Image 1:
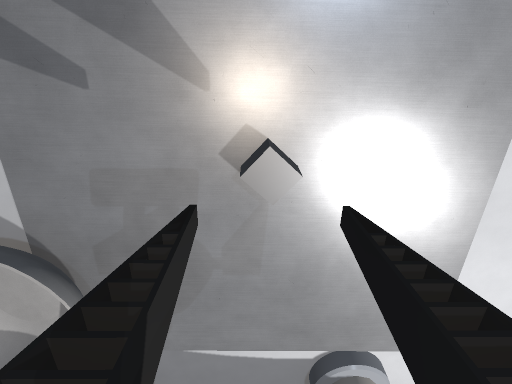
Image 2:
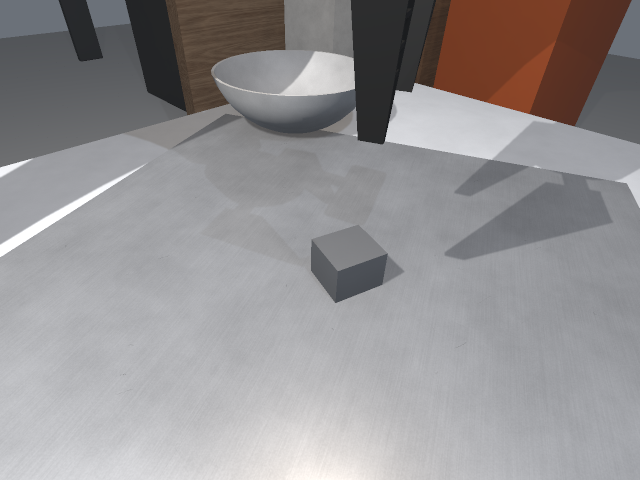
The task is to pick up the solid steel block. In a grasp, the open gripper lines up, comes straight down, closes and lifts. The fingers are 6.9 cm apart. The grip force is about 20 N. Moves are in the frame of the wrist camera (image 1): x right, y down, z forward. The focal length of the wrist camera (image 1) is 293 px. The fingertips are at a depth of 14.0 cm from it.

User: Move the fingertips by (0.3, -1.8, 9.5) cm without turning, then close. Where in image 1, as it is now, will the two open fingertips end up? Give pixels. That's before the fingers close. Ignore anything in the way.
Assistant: (224, 183) and (310, 183)

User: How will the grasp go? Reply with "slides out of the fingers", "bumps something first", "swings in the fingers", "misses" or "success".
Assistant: slides out of the fingers

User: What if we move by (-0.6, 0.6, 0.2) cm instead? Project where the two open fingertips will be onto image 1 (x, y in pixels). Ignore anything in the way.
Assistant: (185, 225) and (327, 226)

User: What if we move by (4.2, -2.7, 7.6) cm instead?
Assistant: (275, 170) and (368, 171)

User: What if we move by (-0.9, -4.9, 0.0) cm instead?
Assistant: (178, 111) and (322, 114)

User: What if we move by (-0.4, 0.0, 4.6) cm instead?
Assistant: (205, 209) and (313, 210)
